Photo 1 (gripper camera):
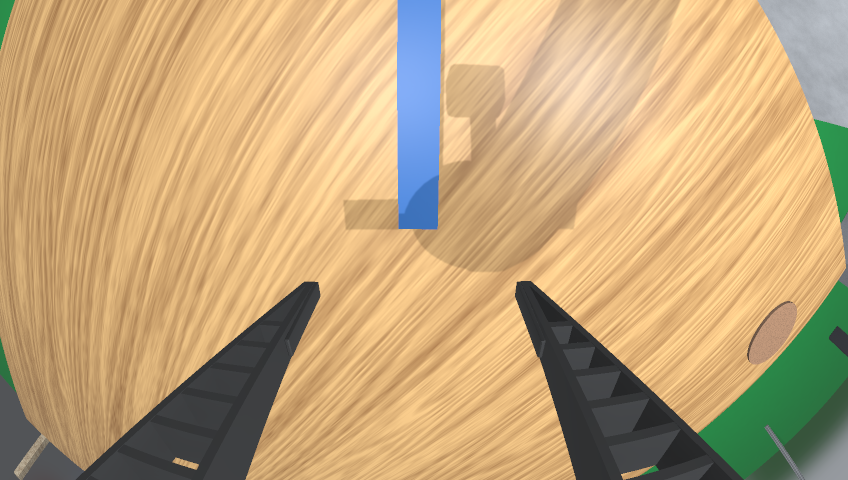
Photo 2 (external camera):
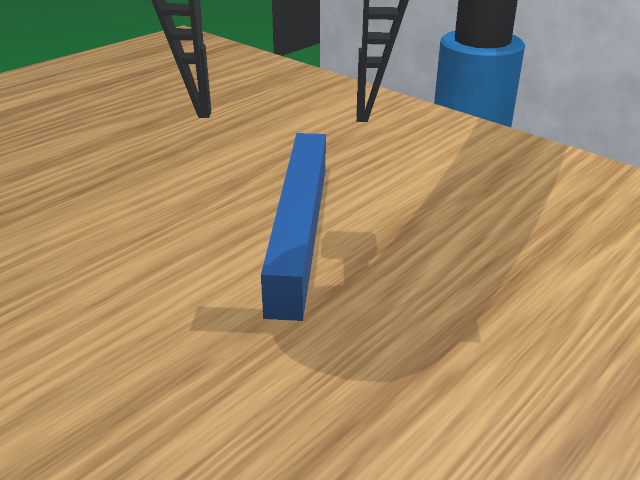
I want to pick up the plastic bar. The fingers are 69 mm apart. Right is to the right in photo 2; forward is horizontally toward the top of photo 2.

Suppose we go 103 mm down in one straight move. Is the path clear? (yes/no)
yes
